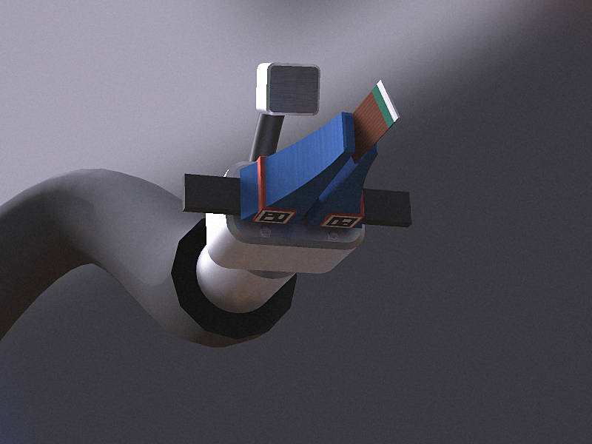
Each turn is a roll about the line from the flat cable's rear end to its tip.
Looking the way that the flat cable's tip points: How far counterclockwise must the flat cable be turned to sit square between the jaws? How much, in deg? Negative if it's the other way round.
22
